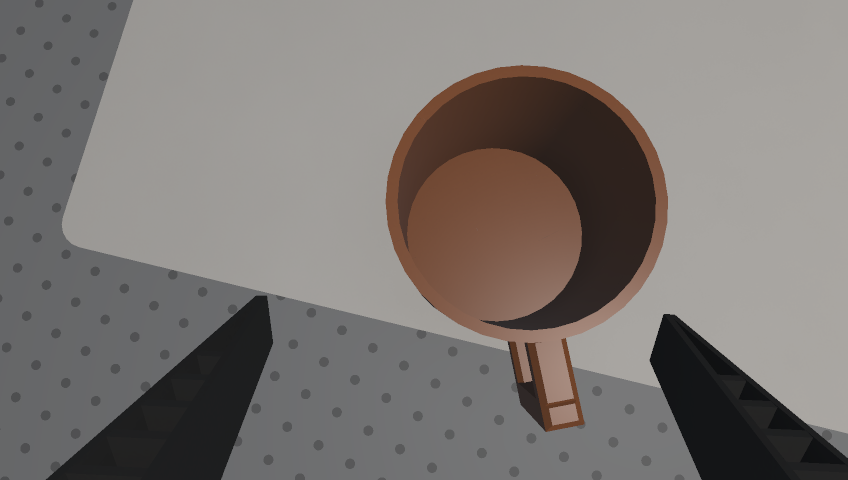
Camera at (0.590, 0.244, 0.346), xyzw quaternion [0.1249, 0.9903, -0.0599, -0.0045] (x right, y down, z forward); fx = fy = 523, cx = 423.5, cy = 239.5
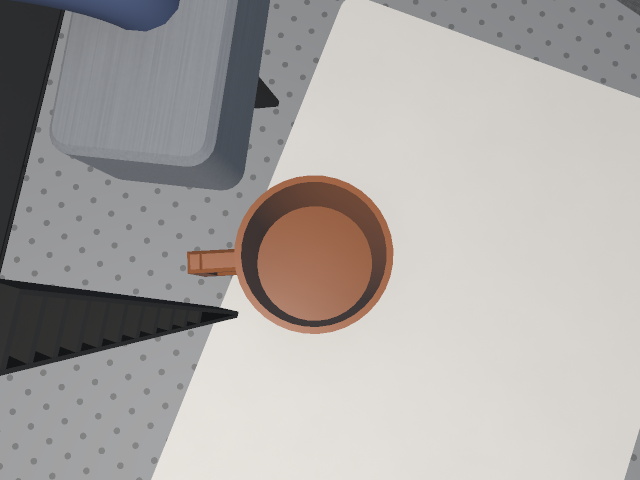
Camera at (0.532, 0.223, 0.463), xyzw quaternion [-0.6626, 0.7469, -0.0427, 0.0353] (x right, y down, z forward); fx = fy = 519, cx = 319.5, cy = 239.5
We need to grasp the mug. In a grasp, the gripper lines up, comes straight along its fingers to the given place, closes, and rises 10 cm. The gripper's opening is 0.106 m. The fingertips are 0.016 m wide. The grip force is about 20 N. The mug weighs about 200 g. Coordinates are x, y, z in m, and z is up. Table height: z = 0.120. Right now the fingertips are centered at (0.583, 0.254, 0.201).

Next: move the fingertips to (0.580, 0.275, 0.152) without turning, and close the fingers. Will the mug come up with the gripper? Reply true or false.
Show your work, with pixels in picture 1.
Open fingertips: (330, 371) and (622, 384)
Their height above the table: 0.032 m
Way in: clear.
The fingers overlap it by 0.030 m from their tips.
Width at the pads: 0.011 m
Once gripped, the pads press on it head-on.
Weight: about 200 g
Center of mass: (507, 238)
The pads can hold that.
Answer: true

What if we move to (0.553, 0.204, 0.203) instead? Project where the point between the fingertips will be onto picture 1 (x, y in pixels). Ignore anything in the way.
(518, 129)

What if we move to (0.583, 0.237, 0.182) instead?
(444, 274)

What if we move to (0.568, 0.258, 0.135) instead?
(489, 323)
